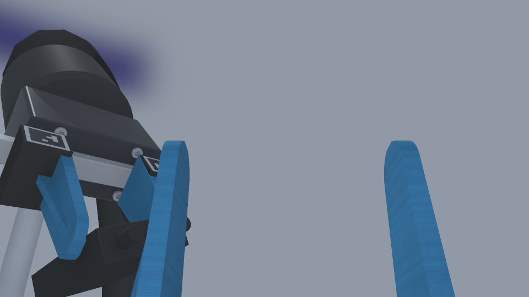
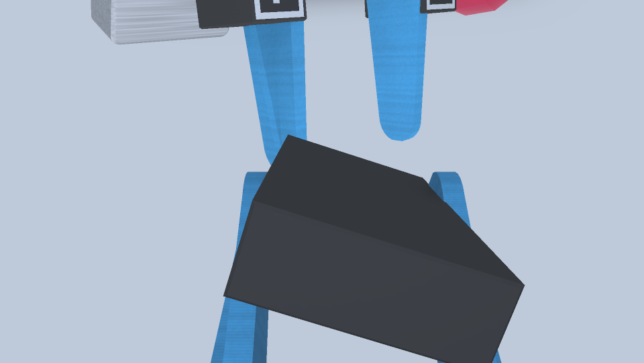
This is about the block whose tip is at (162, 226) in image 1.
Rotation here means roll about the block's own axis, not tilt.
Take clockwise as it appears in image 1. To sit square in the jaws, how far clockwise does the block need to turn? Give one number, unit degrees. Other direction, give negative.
18

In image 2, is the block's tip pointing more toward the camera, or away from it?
away

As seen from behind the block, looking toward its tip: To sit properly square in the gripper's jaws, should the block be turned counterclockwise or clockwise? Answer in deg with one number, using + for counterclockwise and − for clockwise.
18
